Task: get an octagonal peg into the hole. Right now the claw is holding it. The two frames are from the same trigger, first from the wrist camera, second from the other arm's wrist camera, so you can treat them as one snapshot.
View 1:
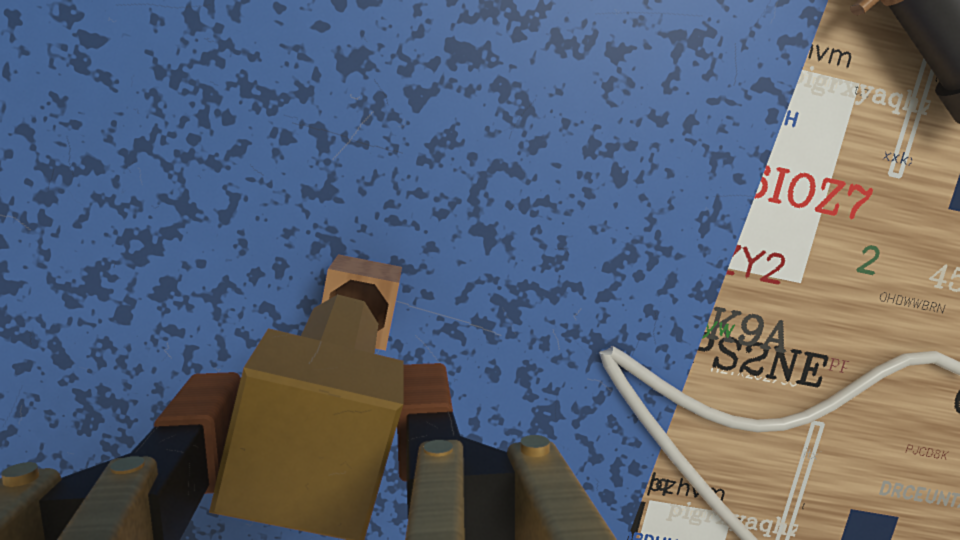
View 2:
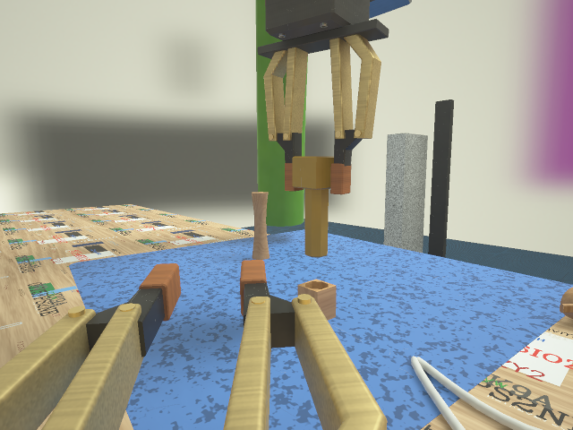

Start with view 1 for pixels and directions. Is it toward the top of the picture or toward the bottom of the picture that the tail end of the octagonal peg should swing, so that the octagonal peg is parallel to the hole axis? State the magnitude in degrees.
up, 2°

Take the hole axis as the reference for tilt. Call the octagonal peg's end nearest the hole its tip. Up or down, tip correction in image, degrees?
Down 2°

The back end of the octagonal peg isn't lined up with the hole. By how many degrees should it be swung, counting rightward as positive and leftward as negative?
-2°

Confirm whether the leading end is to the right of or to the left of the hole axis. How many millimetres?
left, 2 mm

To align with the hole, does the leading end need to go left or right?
right

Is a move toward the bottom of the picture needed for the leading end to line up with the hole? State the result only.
yes
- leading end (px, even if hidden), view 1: (343, 327)
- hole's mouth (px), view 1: (357, 310)
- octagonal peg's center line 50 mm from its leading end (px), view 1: (323, 395)
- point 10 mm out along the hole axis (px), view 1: (354, 318)
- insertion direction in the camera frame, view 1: [-0.07, -0.19, 0.98]
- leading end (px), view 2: (316, 254)
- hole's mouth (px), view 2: (316, 285)
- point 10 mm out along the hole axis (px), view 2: (316, 273)
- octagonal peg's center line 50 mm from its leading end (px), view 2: (316, 193)
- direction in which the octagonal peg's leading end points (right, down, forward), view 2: [0.00, 0.99, 0.17]
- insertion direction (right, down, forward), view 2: [0.01, 0.99, 0.13]
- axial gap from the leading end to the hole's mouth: 25 mm
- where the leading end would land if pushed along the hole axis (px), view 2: (316, 284)
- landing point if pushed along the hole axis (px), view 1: (352, 306)
